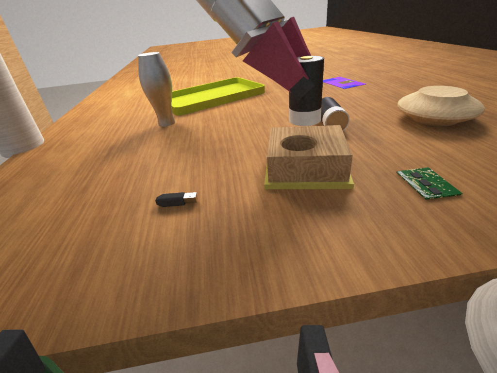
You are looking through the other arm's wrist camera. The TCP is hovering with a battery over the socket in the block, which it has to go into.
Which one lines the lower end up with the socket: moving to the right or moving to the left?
Left

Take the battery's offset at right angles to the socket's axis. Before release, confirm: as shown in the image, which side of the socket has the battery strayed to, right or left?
Right

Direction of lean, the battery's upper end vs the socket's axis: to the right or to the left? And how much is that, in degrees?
0 degrees

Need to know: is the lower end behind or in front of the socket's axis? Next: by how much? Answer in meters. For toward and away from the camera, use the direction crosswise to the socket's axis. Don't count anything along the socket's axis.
Unclear from this view: somewhere between 0.0160 m behind and 0.0260 m behind. A closer look or another angle would help.

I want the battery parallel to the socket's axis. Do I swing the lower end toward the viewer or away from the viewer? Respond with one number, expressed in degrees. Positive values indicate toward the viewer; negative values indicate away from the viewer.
0

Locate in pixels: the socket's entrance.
[298, 142]

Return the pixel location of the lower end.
[304, 120]

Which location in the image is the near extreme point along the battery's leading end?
[304, 126]

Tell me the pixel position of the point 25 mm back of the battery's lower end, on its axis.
[305, 96]

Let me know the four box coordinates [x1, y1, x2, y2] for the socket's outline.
[281, 135, 315, 150]

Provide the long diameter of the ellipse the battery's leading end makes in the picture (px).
31 px

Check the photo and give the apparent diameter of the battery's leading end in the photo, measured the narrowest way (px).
11 px

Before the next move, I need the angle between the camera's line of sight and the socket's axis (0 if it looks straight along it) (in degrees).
65 degrees

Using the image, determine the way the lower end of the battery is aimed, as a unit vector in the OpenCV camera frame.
[0.09, 0.83, 0.55]

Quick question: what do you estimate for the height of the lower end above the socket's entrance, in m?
0.0152 m
